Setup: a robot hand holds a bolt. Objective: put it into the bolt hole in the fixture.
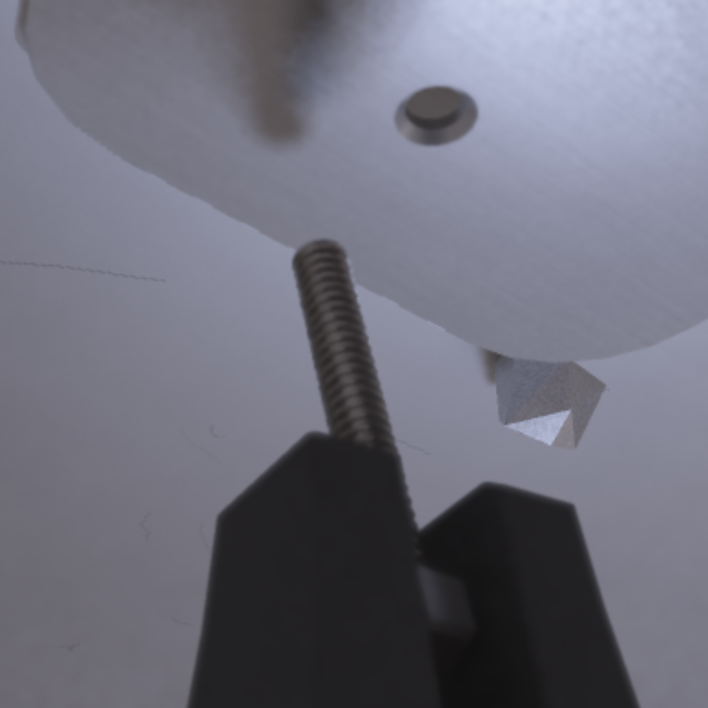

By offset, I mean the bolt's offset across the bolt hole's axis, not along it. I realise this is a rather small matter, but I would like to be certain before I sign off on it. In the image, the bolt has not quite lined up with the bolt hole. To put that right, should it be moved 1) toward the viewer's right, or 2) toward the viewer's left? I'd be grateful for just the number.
1
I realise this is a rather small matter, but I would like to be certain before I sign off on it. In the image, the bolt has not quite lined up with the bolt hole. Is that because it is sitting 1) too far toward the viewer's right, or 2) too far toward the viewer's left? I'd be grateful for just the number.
2
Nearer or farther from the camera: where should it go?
nearer
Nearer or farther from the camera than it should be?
farther
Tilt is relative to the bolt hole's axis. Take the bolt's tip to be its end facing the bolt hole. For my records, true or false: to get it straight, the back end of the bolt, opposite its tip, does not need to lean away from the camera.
False
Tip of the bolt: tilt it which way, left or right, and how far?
7° to the right
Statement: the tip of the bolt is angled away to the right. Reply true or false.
false
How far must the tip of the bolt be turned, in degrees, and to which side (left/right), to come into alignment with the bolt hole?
7 degrees, right
